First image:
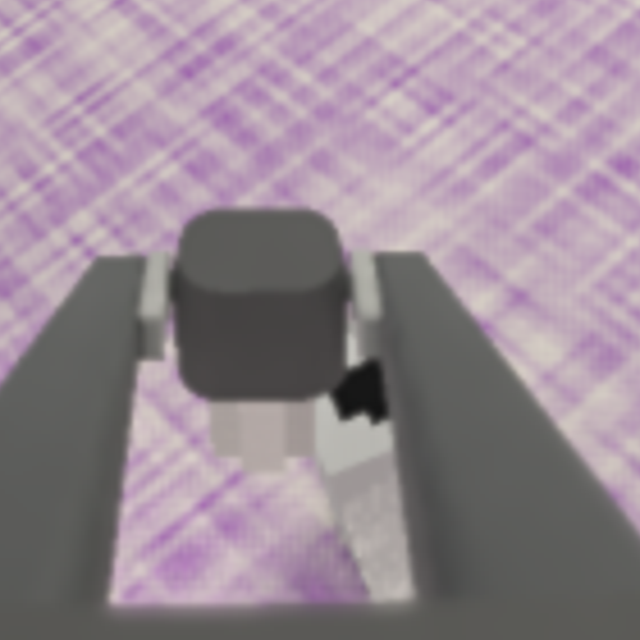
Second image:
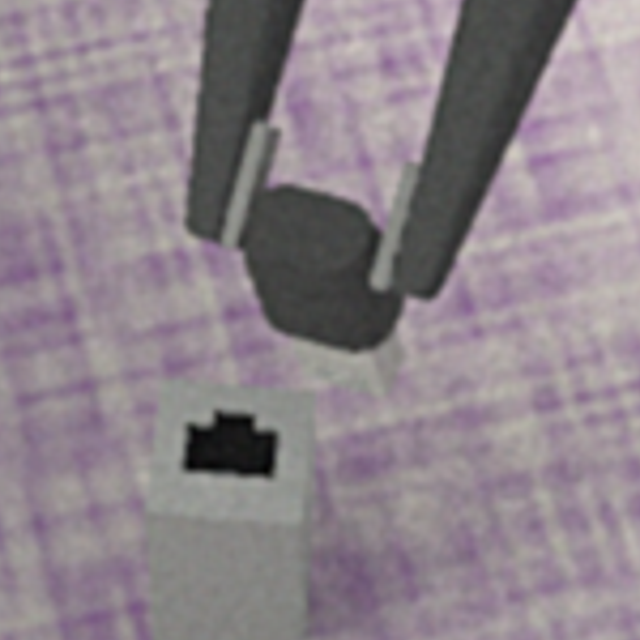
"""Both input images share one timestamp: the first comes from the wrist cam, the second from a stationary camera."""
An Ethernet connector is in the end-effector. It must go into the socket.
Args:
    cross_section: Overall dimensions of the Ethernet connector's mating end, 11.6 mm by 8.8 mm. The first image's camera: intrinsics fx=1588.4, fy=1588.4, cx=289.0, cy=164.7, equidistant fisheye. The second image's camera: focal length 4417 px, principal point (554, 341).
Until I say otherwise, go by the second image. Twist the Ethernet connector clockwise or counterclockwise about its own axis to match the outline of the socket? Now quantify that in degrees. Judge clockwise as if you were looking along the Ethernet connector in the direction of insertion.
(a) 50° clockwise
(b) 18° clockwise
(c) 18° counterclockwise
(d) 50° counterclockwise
c

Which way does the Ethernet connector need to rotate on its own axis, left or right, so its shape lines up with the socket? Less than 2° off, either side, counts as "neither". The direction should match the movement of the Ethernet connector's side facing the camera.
right

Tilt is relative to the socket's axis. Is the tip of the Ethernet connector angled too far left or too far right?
Too far right

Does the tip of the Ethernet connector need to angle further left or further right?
Further left

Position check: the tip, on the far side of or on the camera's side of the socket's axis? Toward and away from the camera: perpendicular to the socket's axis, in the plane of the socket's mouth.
far side

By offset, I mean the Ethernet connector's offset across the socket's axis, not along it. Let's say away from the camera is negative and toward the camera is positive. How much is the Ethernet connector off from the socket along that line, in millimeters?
-6 mm

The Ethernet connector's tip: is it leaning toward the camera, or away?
toward
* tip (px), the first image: (263, 434)
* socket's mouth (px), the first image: (376, 381)
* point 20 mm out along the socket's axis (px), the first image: (350, 289)
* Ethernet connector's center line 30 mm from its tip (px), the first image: (260, 272)
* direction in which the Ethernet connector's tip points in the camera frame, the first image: [0.00, 0.68, 0.74]
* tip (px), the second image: (355, 367)
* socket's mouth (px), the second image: (230, 451)
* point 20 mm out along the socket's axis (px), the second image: (228, 377)
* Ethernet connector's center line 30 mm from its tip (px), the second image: (311, 243)
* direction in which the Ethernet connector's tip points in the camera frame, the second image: [0.14, 0.52, 0.84]
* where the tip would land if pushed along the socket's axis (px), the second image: (354, 408)
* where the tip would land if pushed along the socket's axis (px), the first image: (281, 479)

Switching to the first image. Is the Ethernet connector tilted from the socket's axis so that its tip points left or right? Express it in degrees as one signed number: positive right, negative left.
-11

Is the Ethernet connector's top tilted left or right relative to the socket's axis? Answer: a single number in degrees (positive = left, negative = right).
-11
